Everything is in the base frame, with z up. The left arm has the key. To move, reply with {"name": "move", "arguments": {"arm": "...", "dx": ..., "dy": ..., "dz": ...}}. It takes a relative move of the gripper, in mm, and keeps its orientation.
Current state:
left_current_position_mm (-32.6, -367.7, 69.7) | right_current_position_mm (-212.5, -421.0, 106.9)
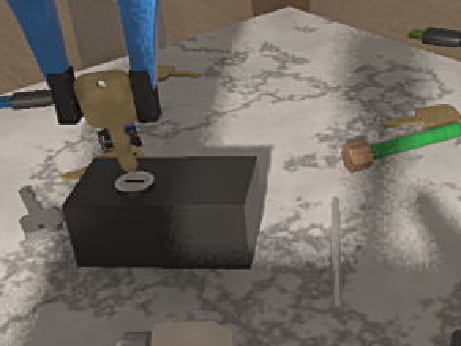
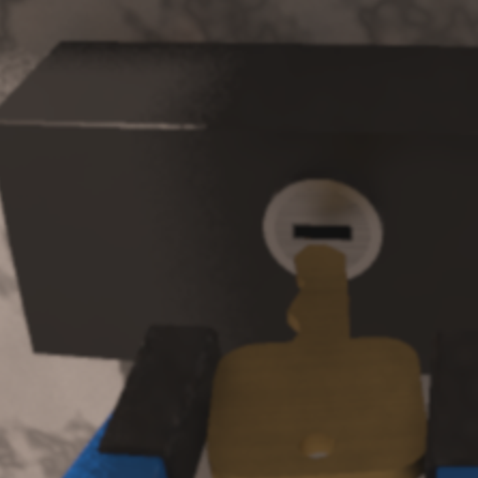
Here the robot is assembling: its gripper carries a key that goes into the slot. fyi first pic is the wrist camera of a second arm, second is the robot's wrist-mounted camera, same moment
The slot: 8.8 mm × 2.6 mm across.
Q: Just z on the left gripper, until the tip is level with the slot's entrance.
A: {"name": "move", "arguments": {"arm": "left", "dx": 0.0, "dy": 0.0, "dz": -5.0}}
